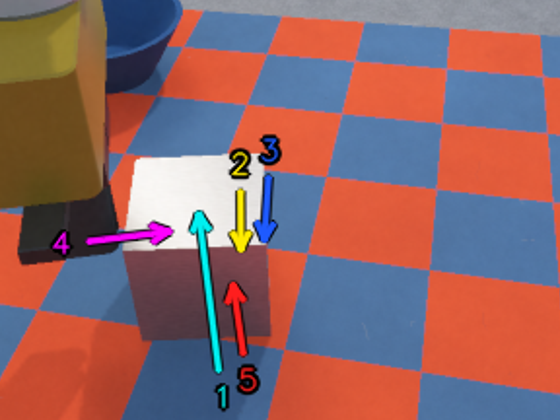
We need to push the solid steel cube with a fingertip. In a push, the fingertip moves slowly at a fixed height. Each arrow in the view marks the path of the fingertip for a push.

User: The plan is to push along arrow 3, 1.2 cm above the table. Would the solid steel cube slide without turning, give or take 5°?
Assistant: No
